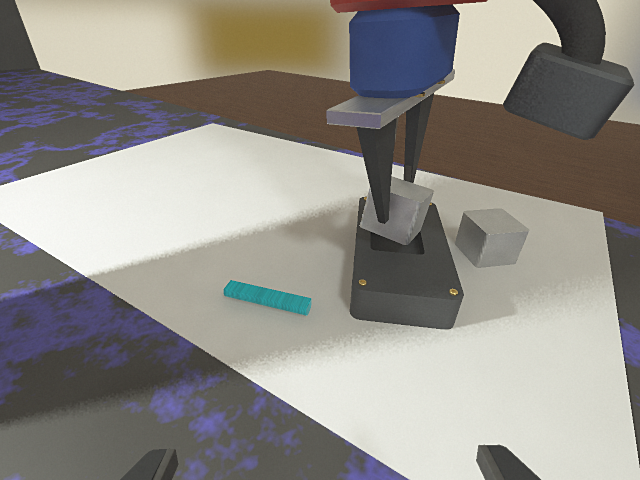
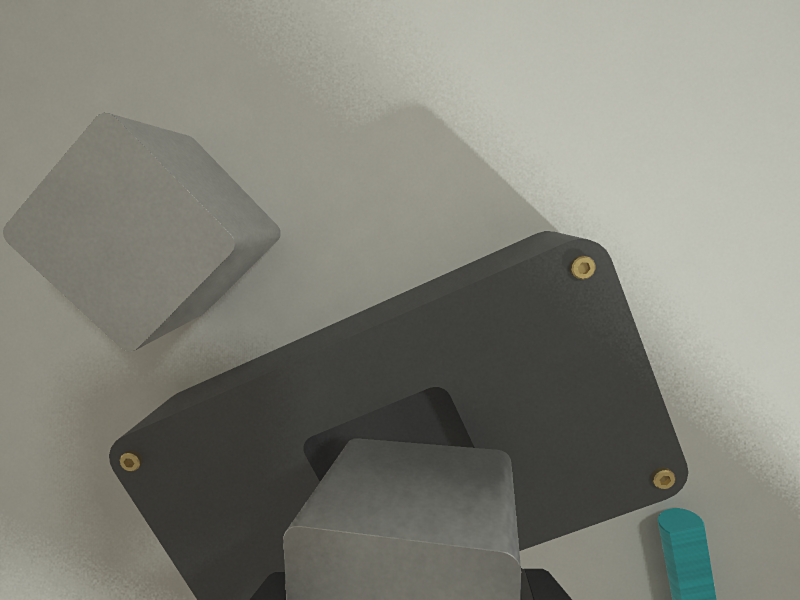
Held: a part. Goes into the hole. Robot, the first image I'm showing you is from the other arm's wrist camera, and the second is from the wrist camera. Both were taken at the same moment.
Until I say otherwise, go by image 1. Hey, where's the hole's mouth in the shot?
(396, 237)
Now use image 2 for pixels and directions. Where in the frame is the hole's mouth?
(403, 479)
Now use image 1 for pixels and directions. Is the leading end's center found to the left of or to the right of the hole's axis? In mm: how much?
Left, 4.3 mm
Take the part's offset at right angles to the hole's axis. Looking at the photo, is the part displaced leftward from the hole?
Yes
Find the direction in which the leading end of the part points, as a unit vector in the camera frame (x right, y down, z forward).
[-0.17, 0.87, 0.46]
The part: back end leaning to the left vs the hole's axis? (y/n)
No
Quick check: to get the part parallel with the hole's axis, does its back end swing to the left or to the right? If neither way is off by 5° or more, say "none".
Left
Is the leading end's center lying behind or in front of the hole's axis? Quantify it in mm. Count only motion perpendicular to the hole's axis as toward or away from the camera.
In front, 3.5 mm
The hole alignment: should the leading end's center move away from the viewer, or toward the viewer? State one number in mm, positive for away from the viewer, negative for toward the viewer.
3.5
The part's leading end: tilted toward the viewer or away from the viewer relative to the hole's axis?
Toward
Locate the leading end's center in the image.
(390, 228)
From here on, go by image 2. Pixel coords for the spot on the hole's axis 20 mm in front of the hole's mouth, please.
(399, 551)
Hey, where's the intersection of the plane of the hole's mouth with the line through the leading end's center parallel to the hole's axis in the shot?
(425, 492)
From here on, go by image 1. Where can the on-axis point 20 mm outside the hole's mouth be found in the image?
(400, 210)
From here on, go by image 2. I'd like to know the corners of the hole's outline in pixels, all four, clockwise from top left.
(297, 442), (443, 381), (506, 515), (366, 566)
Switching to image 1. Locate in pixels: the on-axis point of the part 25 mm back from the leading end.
(402, 191)
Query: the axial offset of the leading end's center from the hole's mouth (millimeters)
8.7 mm
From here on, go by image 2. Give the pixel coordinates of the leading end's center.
(425, 521)
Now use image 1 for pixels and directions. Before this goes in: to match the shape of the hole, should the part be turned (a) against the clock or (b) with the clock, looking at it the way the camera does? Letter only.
a
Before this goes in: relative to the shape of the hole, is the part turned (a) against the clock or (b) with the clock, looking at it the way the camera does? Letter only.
b
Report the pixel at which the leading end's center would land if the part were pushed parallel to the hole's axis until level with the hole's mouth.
(389, 239)
